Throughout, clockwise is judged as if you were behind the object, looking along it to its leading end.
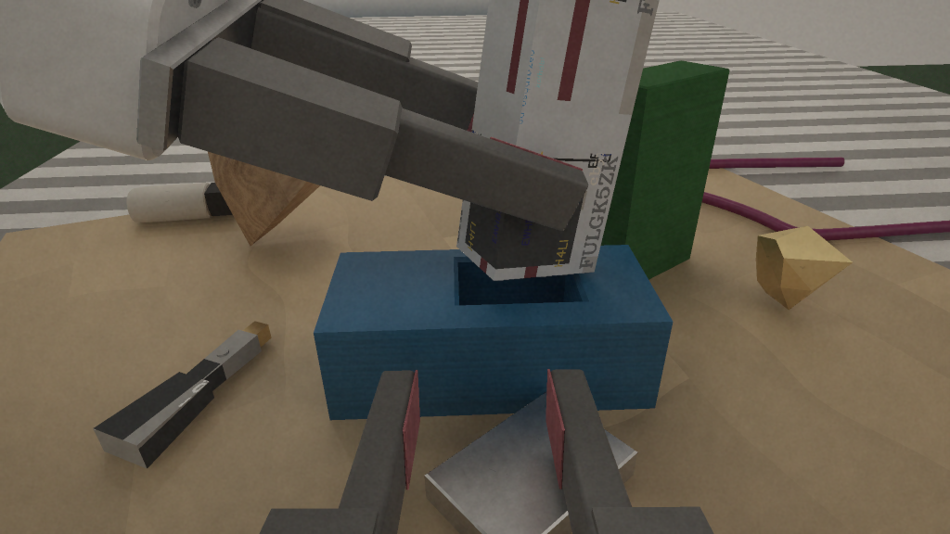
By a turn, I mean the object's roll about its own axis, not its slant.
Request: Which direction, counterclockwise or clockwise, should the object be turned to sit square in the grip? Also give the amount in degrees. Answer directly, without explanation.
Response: clockwise, 22°
